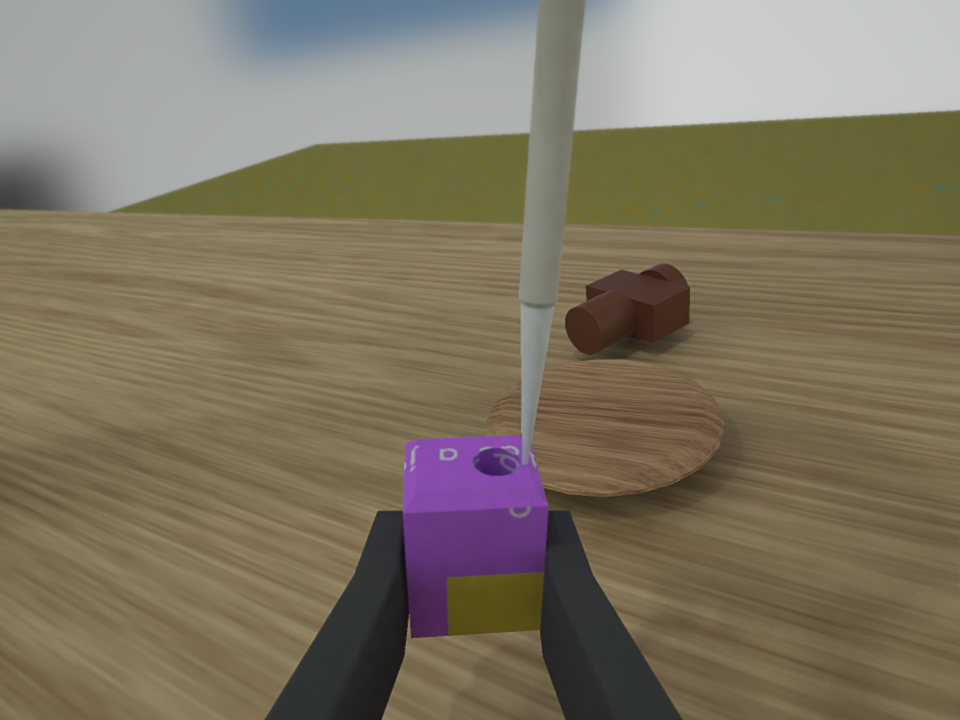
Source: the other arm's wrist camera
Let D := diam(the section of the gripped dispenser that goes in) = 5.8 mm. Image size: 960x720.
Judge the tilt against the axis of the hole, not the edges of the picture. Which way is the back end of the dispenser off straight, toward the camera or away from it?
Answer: Away from the camera, by 2.6°.

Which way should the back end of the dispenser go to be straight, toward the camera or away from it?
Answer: Toward the camera, by 2.6°.

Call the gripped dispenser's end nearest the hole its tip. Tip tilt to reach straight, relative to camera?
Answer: 2.6° away from the camera.

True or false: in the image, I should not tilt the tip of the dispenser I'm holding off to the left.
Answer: True

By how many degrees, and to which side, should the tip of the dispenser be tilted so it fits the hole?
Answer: 1.9° to the right

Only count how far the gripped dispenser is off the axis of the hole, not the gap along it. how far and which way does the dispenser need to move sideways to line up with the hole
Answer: 5.5 mm left

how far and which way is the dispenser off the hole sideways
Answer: 5.5 mm right

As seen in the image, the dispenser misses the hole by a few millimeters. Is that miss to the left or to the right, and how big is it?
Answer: To the right, 5.5 mm
